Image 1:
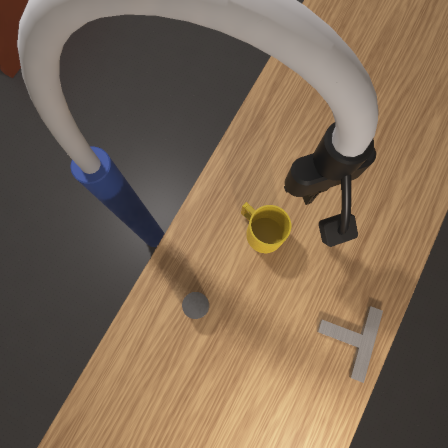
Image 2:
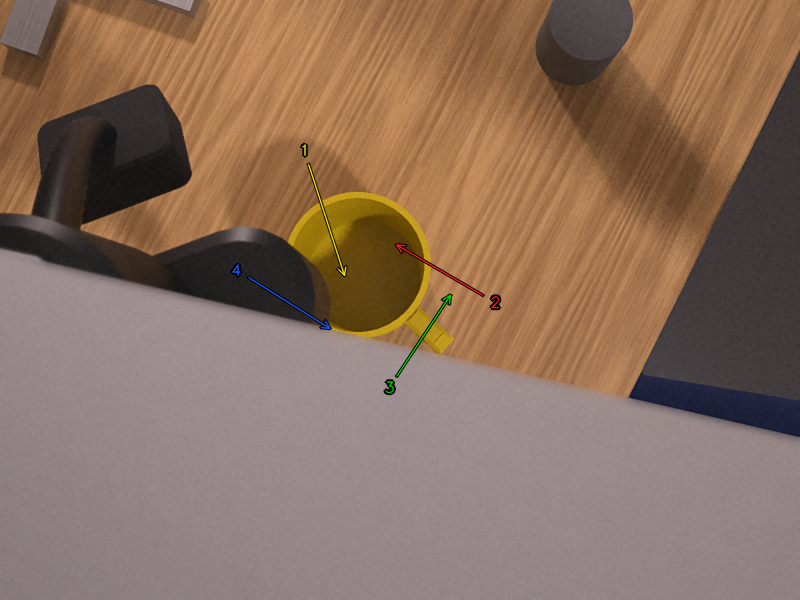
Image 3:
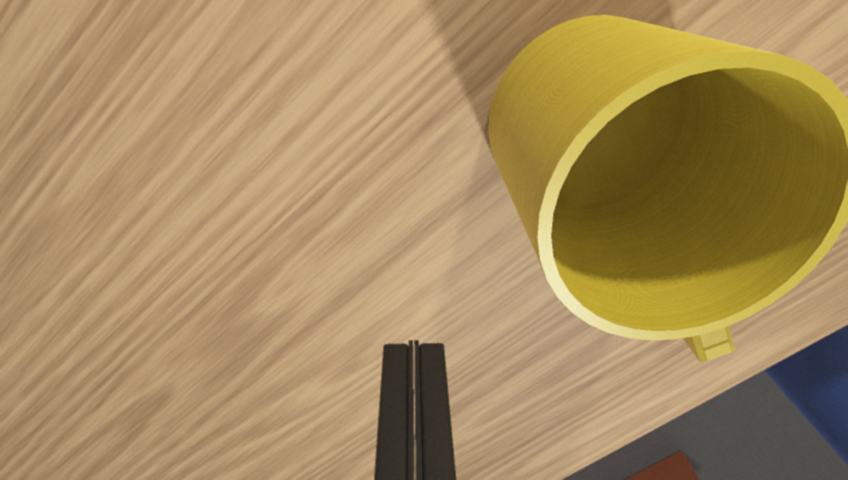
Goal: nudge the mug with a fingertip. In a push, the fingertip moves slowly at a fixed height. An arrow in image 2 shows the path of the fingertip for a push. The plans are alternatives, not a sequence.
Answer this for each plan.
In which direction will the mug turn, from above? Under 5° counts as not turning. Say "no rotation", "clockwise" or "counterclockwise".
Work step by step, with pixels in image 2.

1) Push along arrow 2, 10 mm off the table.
Center of mass: (369, 278)
Path: (482, 295) to (396, 245)
Looking along the push, its line passes 30 mm right of the center of mass.
Pushing on the right turns it counterclockwise.
Answer: counterclockwise

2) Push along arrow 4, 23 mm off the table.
Center of mass: (369, 278)
Path: (248, 277) to (329, 328)
Looking along the push, its line passes 40 mm right of the center of mass.
Pushing on the right turns it counterclockwise.
Answer: counterclockwise
